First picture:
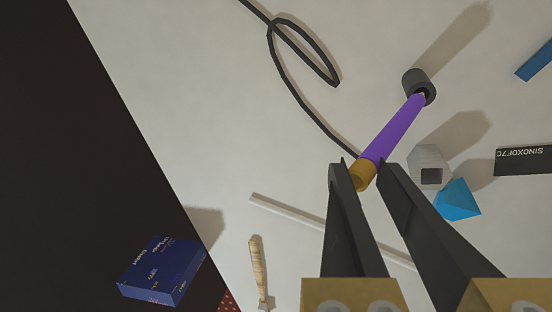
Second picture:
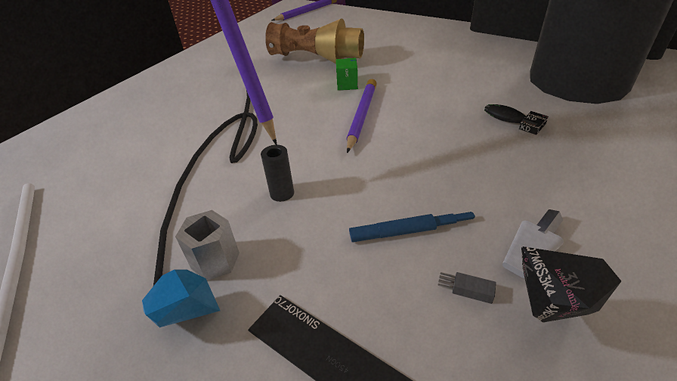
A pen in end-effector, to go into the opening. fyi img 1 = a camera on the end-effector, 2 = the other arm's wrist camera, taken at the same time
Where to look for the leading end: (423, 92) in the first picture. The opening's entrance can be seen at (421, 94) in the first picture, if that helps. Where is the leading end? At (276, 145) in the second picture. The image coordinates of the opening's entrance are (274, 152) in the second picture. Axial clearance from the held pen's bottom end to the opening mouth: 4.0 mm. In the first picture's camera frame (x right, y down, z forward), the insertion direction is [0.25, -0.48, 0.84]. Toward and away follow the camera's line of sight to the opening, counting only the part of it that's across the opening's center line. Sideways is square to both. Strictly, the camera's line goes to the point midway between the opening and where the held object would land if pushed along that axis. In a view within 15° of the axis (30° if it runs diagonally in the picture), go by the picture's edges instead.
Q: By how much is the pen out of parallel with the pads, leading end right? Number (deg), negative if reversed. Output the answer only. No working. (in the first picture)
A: 34
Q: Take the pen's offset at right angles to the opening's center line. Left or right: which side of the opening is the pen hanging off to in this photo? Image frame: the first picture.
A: right
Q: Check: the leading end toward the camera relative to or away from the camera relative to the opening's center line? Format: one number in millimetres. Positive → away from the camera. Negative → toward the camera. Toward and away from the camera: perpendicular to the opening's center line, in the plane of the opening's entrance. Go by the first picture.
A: -2.1
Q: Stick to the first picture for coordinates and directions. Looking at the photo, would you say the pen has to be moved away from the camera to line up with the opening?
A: Yes
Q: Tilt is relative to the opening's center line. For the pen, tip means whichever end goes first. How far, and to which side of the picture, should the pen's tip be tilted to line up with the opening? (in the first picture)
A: 17° to the left
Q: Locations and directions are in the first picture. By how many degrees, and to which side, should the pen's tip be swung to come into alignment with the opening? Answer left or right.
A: 17 degrees, left
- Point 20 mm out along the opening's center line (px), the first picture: (427, 106)
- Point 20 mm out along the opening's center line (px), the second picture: (268, 123)
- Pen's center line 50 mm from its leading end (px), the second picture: (242, 58)
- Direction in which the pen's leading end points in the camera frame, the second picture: [0.29, 0.85, 0.43]
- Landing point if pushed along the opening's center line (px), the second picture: (277, 150)
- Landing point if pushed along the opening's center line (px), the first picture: (422, 90)
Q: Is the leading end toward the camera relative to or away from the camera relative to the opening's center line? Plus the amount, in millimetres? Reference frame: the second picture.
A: Away, 1.2 mm
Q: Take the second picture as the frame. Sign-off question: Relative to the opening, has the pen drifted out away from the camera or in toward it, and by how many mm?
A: Out away from the camera, 1.2 mm
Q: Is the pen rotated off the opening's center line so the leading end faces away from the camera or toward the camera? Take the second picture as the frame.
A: Toward
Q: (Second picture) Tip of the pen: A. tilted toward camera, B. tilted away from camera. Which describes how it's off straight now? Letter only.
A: A
